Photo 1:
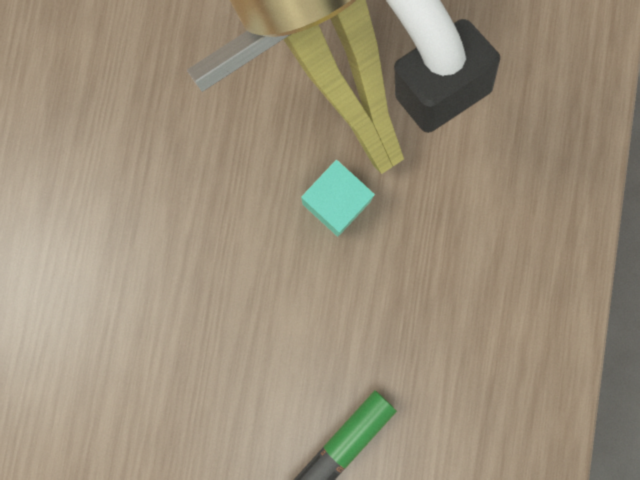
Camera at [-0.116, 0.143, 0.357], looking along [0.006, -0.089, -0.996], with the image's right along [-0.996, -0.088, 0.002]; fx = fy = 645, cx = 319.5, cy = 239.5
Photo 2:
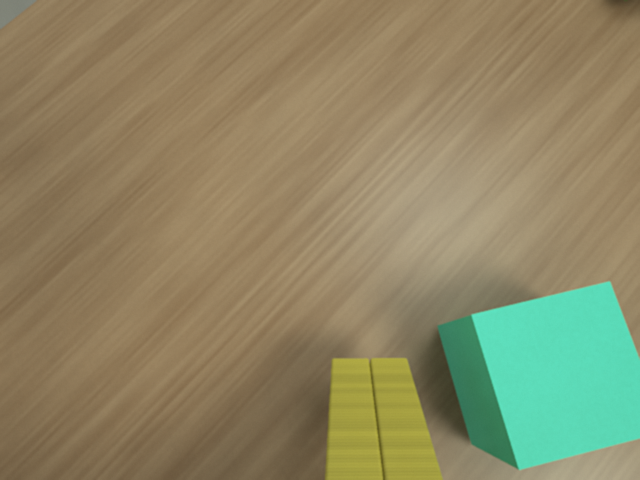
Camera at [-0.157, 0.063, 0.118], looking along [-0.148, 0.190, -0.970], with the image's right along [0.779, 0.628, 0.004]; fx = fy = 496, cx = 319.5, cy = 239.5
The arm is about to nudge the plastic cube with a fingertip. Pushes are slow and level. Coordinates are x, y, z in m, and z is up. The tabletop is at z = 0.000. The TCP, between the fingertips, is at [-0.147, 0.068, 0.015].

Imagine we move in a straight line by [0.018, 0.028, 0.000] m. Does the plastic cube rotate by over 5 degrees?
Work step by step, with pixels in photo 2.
The push goes from [368, 376] to [520, 322].
In photo 2, it goes mostly right.
The center of mass is at [534, 370].
The push's line passes above the center of mass.
Pushing right, above the center of mass, turns it clockwise.
Answer: Yes.
